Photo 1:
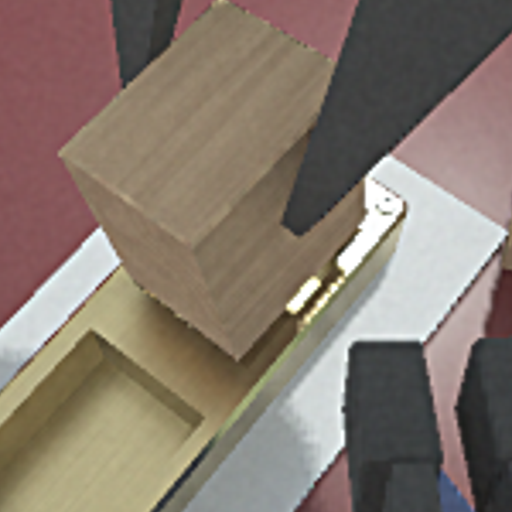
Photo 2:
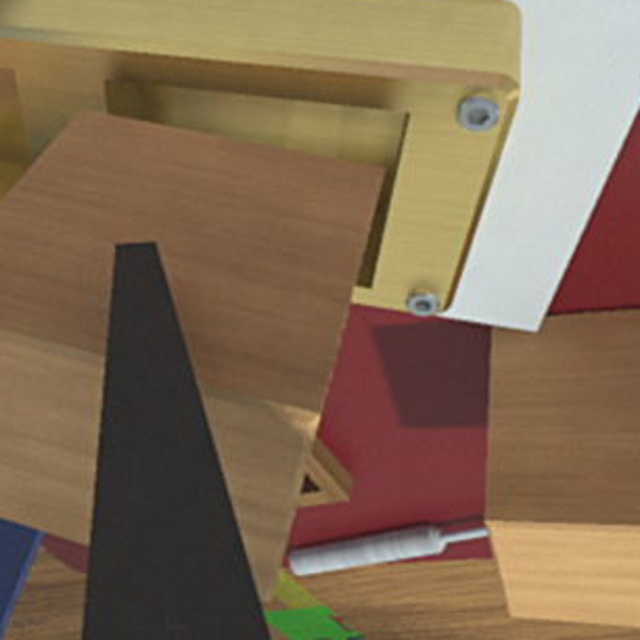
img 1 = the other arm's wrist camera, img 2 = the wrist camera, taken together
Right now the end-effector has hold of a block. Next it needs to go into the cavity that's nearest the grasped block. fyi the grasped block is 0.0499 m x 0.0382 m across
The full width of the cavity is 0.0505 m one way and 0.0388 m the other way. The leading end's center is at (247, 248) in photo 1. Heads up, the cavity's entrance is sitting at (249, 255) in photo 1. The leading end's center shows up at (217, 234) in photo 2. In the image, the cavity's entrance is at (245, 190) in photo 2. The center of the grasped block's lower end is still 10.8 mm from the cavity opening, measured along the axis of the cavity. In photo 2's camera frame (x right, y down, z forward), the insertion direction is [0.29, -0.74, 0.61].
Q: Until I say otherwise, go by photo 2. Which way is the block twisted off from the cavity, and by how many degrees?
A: Clockwise, 2.8°
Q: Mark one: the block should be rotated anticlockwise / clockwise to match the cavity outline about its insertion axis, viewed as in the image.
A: anticlockwise
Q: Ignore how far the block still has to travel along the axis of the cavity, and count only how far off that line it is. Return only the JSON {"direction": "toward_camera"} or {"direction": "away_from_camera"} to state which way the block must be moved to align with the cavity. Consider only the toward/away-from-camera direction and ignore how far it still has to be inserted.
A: {"direction": "toward_camera"}
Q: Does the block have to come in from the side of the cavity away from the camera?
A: Yes
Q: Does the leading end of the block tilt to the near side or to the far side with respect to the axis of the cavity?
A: far side
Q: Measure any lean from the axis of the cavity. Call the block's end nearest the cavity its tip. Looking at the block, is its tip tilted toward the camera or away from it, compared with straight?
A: away
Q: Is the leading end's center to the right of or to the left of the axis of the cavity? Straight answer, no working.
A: left
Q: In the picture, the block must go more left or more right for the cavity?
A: More right
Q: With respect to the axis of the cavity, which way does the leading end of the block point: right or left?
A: right
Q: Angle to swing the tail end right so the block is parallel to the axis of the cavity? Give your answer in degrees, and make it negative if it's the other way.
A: 4.3
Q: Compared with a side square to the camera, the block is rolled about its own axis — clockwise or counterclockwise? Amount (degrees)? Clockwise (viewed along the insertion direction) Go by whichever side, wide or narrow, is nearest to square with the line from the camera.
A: 16.6° counterclockwise
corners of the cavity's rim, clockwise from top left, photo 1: (251, 153), (364, 229), (247, 368), (132, 282)
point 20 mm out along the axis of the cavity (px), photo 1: (248, 219)
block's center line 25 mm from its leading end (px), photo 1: (231, 195)
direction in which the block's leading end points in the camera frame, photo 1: [0.16, 0.43, 0.89]
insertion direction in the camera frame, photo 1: [0.02, 0.39, 0.92]
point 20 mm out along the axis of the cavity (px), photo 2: (220, 264)
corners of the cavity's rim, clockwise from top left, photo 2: (103, 79), (410, 112), (371, 289), (120, 249)
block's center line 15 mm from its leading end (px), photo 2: (192, 283)
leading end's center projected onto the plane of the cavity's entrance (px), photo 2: (230, 195)
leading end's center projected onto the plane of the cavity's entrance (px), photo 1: (248, 266)
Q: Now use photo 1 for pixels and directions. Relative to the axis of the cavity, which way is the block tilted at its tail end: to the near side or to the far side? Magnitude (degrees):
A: 3.0° to the far side
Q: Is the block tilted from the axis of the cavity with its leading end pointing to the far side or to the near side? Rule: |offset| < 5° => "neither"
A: neither
